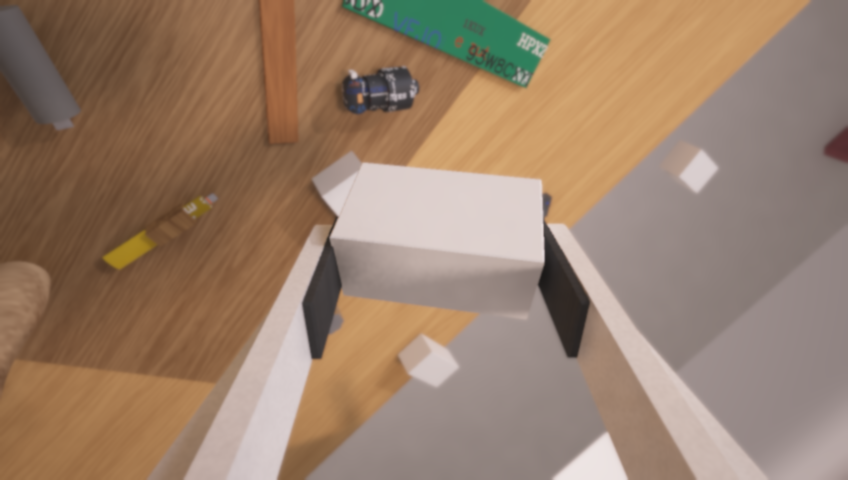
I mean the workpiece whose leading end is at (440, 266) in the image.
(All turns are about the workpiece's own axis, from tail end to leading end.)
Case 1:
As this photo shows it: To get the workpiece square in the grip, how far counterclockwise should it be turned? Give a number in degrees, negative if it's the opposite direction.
10
